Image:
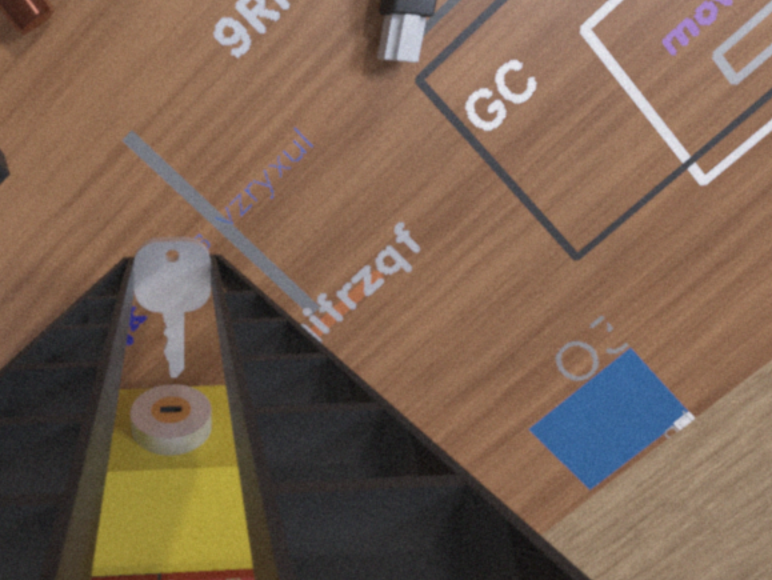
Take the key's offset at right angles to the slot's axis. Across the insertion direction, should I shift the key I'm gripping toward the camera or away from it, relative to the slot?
I should shift it toward the camera.
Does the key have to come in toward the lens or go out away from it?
in
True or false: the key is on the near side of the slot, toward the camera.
False
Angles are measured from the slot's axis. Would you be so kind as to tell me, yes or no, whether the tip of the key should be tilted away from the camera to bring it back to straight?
No
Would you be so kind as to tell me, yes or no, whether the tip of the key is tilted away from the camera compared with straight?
Yes
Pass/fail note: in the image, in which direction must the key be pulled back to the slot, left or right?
Left
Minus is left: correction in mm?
-1.1 mm
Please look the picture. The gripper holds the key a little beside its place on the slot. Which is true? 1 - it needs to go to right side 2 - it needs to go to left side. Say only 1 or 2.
2
